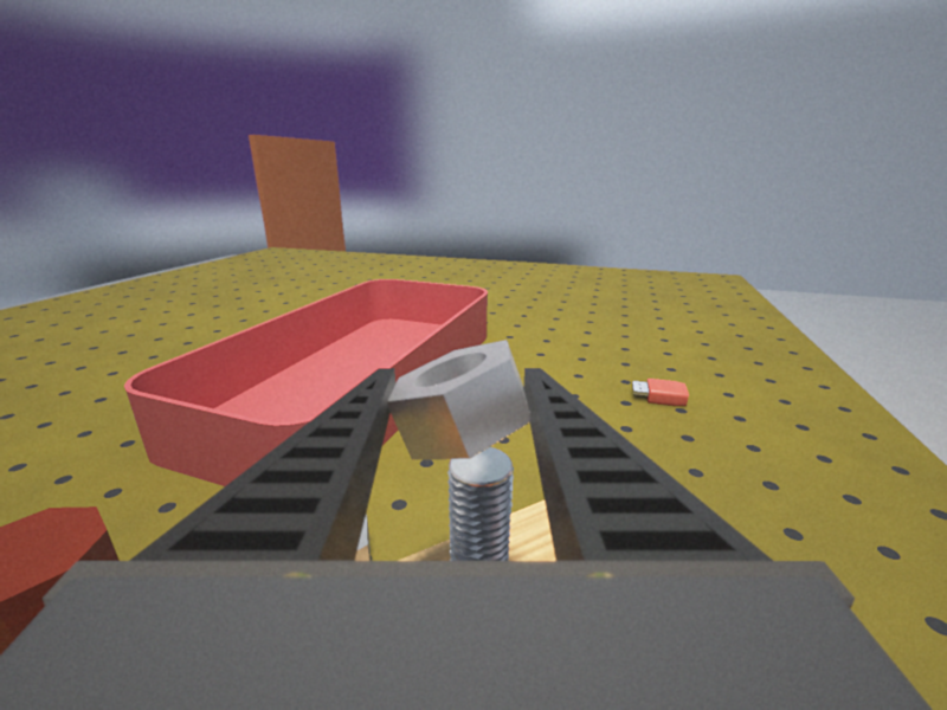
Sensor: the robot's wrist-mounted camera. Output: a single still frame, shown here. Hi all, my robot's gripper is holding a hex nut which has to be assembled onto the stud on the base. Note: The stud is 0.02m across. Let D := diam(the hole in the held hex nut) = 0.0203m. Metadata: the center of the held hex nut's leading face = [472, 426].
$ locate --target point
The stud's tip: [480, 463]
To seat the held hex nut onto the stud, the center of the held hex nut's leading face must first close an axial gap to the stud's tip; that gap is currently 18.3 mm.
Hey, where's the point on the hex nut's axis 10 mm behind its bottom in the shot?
[459, 393]

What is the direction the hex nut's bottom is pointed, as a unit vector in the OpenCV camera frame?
[0.35, 0.90, 0.25]

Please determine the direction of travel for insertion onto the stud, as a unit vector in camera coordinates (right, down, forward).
[0.00, 0.92, 0.39]

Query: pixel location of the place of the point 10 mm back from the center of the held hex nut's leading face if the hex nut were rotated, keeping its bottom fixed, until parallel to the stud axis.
[472, 392]

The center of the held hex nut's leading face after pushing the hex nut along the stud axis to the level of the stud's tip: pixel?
[472, 481]

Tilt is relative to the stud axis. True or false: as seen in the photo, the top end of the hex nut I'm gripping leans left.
True

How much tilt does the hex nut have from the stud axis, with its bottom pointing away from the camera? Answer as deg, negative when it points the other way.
-7

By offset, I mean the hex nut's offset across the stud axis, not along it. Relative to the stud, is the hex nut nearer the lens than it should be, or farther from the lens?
Nearer

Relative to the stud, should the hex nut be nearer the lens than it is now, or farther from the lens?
Farther
